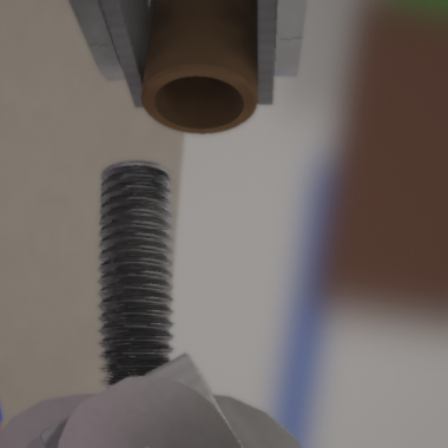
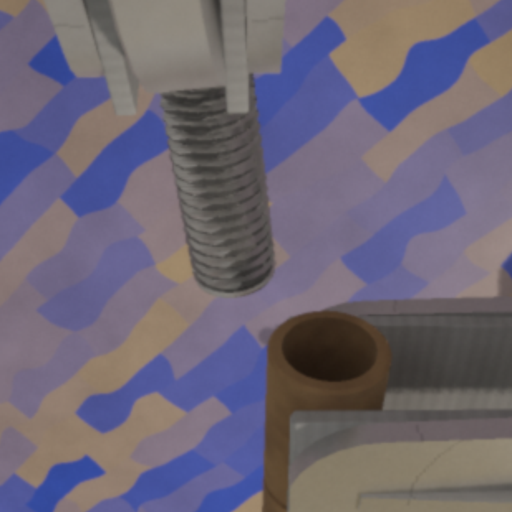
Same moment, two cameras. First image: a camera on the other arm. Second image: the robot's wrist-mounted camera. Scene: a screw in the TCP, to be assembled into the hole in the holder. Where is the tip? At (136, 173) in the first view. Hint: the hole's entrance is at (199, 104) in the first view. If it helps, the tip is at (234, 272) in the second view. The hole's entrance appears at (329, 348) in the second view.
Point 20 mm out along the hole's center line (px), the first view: (190, 259)
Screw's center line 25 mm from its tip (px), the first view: (136, 358)
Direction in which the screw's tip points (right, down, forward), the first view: [-0.05, -0.98, 0.20]
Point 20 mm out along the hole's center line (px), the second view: (344, 196)
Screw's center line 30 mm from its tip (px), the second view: (199, 38)
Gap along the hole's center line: 3.3 mm
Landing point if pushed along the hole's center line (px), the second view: (235, 294)
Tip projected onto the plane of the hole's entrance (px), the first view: (138, 152)
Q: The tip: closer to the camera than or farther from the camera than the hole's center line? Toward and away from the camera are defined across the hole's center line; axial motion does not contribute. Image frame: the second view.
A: Farther
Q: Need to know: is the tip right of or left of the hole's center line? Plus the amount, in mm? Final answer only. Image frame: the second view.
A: Left, 11.3 mm
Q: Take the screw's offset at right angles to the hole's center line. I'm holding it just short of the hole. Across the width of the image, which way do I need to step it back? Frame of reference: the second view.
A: To the right.
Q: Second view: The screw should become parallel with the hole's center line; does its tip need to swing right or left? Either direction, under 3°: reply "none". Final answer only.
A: Left
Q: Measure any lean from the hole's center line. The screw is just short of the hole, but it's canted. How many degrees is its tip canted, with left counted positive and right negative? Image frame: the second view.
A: -6.3°
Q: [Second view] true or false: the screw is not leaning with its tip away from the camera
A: false
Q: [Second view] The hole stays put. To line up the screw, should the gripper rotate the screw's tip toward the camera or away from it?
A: Rotate the tip 3.2° toward the camera.
